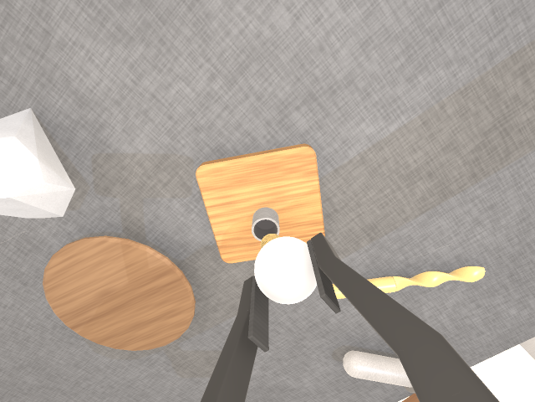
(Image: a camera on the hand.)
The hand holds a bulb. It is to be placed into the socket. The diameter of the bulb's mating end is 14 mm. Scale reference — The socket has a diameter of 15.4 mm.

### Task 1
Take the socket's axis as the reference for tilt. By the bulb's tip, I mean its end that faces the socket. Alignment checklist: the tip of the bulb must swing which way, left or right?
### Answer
right
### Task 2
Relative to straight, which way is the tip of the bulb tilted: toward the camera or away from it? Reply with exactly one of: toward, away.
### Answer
away
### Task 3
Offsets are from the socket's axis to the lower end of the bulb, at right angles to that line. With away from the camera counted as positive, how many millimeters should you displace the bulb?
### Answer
-2.0 mm
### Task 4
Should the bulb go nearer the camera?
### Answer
Yes
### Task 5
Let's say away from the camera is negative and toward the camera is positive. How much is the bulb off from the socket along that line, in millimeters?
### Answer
-2.0 mm
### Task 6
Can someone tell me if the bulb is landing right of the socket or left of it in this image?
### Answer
It's landing right of it.
